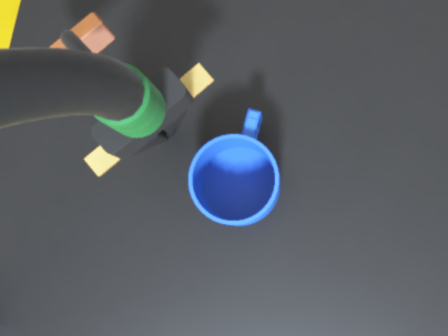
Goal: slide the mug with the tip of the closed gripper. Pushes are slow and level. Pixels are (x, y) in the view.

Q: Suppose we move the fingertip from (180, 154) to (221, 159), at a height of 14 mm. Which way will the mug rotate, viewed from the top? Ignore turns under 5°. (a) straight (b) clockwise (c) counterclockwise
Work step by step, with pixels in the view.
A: In the view, it goes mostly right.
The center of mass is at (238, 176).
The push's line passes above the center of mass.
Pushing right, above the center of mass, turns it clockwise.
Answer: b
